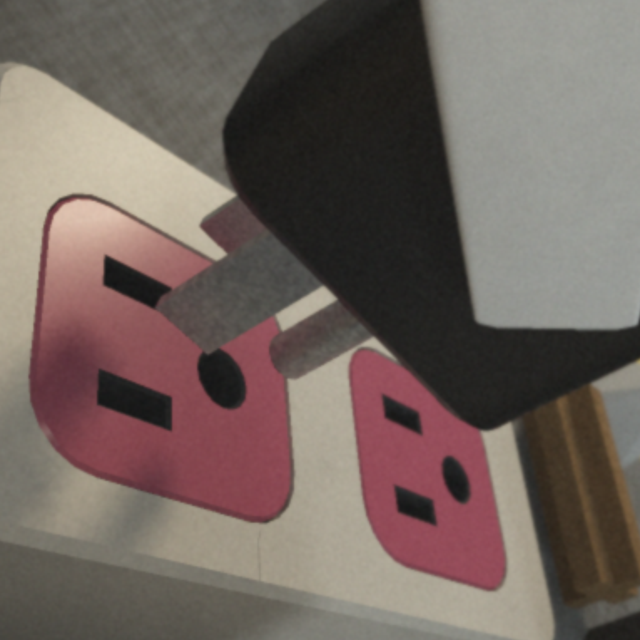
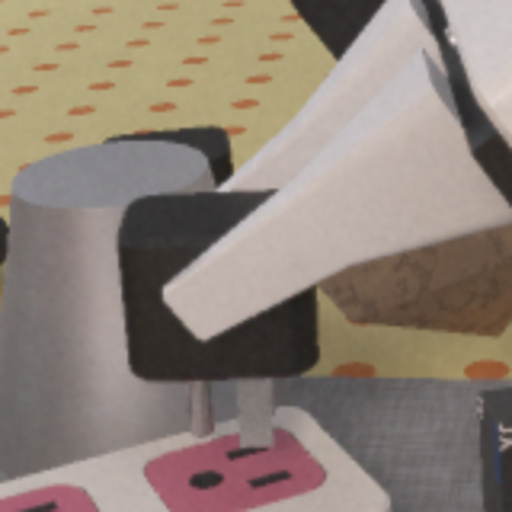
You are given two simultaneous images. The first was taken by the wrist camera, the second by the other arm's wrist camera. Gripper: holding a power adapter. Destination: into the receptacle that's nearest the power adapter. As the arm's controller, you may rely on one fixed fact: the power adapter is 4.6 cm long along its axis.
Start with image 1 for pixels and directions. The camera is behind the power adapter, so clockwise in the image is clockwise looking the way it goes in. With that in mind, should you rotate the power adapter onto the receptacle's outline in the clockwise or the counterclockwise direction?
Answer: Rotate it in the counterclockwise direction.
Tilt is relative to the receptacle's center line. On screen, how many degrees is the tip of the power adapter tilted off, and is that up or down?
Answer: 2°, down
